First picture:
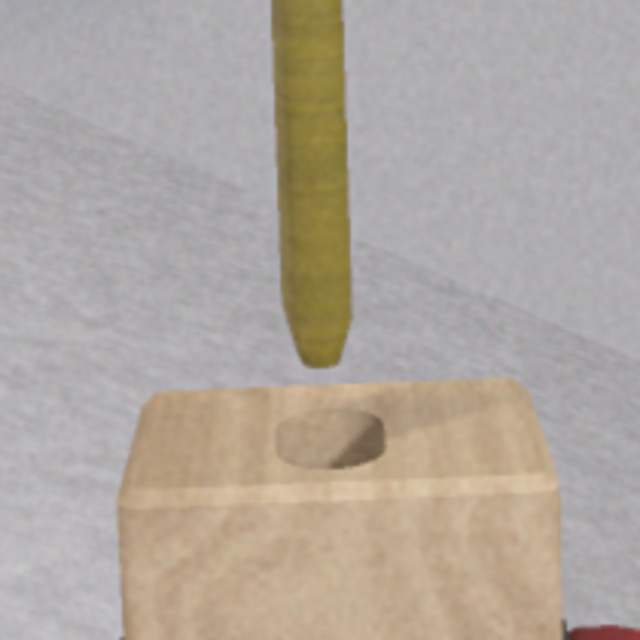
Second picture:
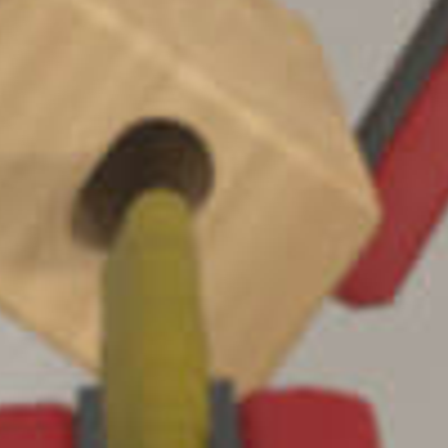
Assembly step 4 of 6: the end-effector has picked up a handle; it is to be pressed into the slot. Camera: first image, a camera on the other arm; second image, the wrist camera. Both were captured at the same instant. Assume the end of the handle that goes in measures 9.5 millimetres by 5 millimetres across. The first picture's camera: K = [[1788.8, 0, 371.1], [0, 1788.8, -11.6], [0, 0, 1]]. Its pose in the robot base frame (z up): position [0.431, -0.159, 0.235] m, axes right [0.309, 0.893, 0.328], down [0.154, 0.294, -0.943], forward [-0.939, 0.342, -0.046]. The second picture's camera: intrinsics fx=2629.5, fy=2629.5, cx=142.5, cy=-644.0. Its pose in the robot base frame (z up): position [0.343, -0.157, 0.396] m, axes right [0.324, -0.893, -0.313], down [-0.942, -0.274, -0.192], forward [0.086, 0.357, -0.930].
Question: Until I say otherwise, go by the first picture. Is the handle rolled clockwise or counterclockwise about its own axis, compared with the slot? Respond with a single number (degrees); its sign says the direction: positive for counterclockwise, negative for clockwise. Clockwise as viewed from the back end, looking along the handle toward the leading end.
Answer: 10
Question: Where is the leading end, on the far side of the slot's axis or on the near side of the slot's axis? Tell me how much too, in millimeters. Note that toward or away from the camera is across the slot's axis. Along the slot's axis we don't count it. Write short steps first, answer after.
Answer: The first picture: leading end at (318, 357), slot at (330, 437)
The second picture: leading end at (146, 237), slot at (141, 197)
Let g be the gap along the axis, d the offset away from the first picture's camera, and s the offset to the right in the first picture
s ≈ -0.8 mm
In the first picture it looks 6.4 mm out along the axis: 0.93 g + 0.36 d = 6.4
In the second picture it looks 2.8 mm out along the axis: 0.27 g + 0.76 d - 0.59 s = 2.8
Solving: g = 6.6 mm, d = 0.7 mm
=> 0.7 mm to the far side
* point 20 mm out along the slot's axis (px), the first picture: (322, 198)
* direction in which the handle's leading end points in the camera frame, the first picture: [0.03, 0.99, 0.12]
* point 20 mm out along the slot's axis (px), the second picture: (146, 278)
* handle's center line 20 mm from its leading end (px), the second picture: (150, 324)
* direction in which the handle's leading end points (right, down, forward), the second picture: [-0.01, 0.04, 1.00]
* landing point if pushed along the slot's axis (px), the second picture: (144, 212)
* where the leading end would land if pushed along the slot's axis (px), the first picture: (320, 434)
